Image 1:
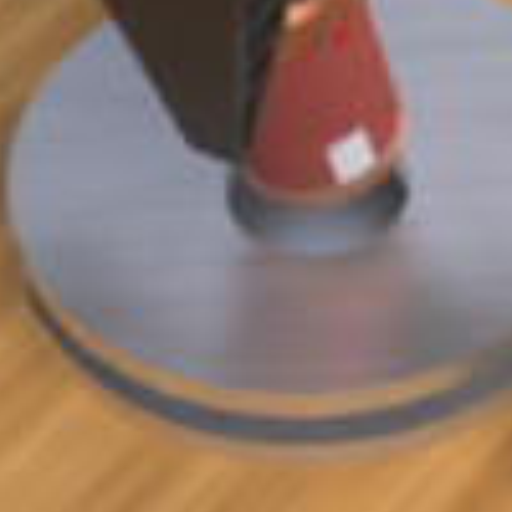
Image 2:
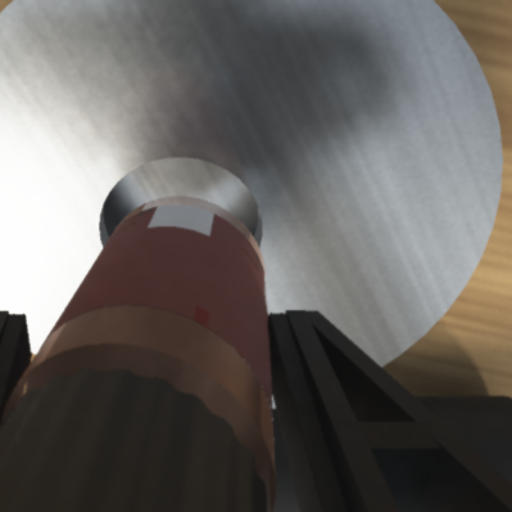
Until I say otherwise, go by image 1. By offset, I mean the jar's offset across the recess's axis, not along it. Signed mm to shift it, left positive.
1.6 mm
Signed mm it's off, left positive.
-1.6 mm
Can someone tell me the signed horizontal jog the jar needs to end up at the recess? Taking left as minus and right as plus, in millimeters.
-1.6 mm
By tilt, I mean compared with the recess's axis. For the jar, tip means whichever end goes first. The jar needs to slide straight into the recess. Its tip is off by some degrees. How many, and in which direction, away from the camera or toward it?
2 degrees, away from the camera.
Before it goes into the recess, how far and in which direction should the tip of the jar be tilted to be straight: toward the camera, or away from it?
2° toward the camera
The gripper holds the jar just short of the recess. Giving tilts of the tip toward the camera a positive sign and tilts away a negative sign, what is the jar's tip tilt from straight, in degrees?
-2°
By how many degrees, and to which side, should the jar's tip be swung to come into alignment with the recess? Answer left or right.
12 degrees, left
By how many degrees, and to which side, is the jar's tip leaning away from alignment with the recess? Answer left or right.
12 degrees, right
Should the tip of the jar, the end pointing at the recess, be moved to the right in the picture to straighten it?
No
